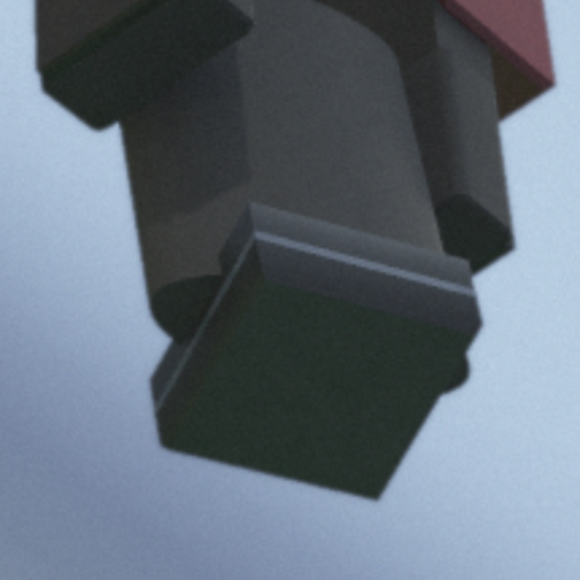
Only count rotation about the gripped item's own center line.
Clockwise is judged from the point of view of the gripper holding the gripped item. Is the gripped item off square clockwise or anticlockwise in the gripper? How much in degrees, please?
clockwise, 24 deg
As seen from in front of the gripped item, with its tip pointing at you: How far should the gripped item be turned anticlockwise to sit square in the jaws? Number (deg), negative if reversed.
-24
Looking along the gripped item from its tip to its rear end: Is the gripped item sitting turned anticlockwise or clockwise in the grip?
anticlockwise
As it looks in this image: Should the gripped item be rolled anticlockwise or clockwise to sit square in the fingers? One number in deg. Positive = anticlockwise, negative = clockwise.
-24
